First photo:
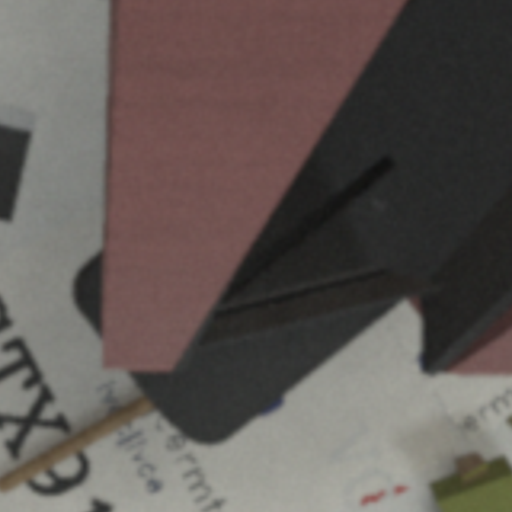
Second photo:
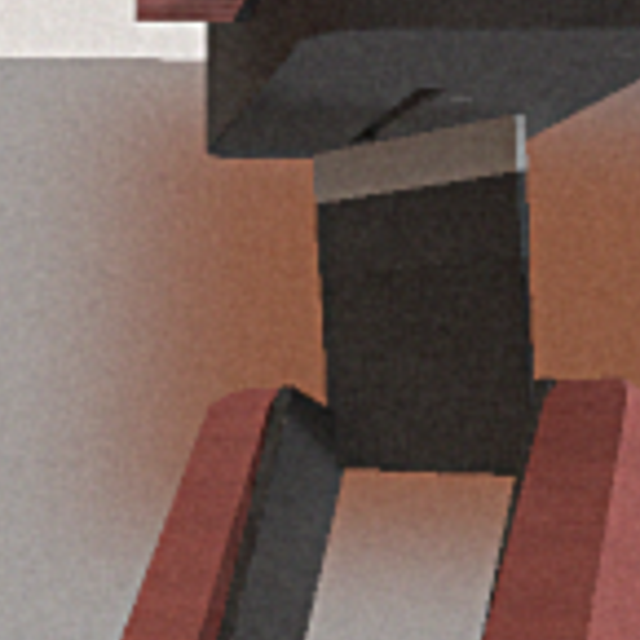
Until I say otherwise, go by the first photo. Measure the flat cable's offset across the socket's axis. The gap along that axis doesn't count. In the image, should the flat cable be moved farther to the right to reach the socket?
Yes
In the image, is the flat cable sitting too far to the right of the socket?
No
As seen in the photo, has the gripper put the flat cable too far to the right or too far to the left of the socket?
It has put it too far to the left.
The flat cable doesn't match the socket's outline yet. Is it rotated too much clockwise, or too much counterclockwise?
It's rotated too much clockwise.
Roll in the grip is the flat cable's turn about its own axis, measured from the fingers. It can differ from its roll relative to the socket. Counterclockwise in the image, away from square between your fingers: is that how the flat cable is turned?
Yes
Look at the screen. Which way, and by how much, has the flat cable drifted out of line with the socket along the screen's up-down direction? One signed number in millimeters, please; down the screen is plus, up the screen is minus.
+6.6 mm
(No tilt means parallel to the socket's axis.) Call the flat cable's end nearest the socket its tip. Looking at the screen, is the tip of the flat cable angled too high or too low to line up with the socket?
Too high
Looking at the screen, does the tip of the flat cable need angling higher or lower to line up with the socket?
Lower
